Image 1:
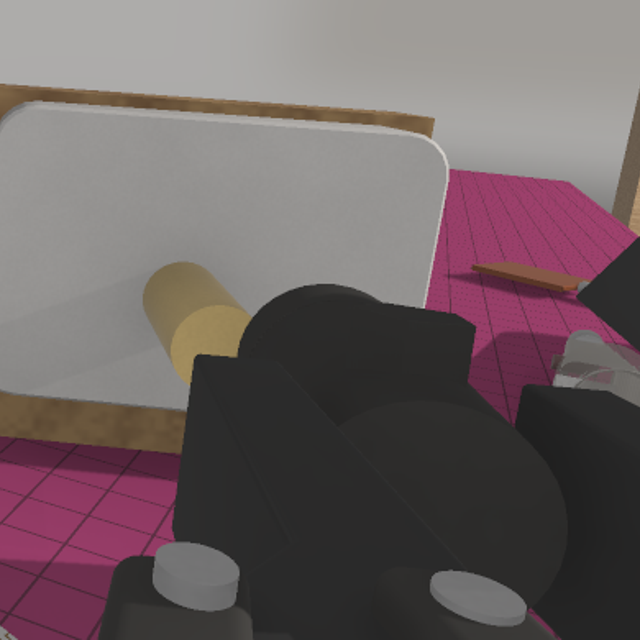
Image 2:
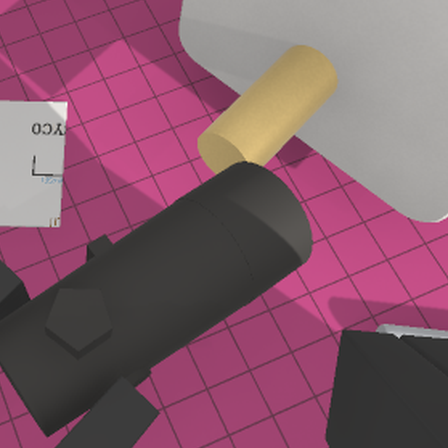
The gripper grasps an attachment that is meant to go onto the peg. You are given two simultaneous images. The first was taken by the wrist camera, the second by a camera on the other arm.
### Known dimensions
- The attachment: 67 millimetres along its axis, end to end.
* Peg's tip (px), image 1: (217, 350)
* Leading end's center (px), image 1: (324, 365)
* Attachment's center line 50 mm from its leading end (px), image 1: (388, 465)
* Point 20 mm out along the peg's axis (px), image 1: (247, 391)
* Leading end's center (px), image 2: (266, 214)
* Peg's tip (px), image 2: (223, 159)
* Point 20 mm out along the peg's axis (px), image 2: (166, 216)
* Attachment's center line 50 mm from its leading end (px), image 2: (84, 337)
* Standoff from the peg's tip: 4.5 mm
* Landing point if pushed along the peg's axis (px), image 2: (278, 201)
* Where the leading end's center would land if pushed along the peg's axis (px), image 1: (315, 357)
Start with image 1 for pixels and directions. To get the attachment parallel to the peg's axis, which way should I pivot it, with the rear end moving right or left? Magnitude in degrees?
Right, 11°
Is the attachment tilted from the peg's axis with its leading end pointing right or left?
Right
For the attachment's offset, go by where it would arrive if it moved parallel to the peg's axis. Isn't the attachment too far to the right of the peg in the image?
Yes
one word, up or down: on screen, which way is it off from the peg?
down
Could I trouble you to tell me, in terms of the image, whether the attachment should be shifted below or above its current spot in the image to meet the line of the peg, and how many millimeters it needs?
Above, 0.8 mm
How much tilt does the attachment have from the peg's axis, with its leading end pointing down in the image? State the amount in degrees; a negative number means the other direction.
6
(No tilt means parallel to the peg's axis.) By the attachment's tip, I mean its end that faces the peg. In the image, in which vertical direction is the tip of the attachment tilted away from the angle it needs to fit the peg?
Down
